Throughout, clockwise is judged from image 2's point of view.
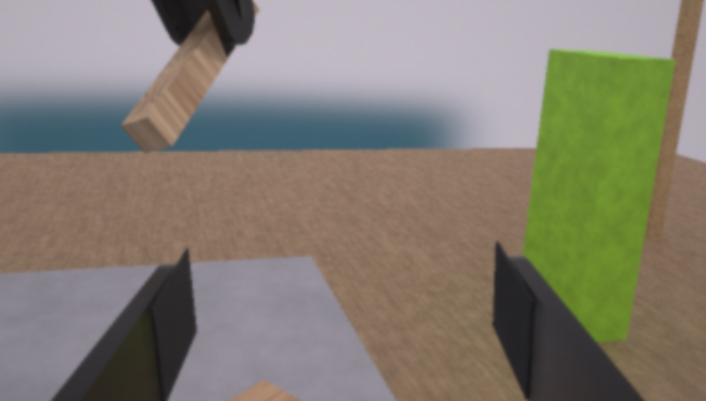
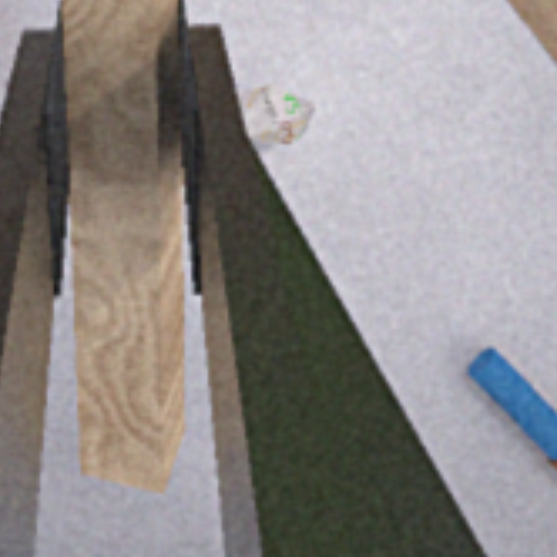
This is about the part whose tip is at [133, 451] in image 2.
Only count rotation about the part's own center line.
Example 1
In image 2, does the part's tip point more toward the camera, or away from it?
Away
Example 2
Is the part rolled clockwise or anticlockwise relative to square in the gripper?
Clockwise
